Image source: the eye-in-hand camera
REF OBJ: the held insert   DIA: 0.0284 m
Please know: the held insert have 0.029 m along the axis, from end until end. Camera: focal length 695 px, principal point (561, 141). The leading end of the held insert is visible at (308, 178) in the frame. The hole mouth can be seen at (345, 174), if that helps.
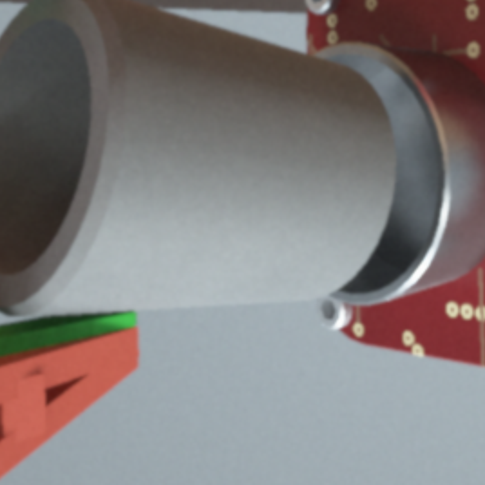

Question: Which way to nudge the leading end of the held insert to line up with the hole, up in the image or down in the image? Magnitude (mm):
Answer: 0 mm

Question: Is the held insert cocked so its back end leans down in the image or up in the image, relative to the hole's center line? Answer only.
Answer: Up

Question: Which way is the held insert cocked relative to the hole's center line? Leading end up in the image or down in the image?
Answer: Down

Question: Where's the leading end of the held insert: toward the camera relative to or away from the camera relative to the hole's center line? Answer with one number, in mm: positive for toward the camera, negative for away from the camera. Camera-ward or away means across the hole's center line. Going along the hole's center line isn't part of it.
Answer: 0

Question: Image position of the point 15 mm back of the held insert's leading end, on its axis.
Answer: (186, 163)

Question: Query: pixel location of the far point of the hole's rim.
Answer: (269, 181)

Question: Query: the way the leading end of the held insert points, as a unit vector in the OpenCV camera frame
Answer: [0.52, 0.14, 0.84]

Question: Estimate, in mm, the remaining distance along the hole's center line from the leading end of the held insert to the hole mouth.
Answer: 6 mm

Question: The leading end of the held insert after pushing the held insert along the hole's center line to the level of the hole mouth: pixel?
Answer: (348, 174)

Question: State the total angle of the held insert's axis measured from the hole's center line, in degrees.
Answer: 10 degrees
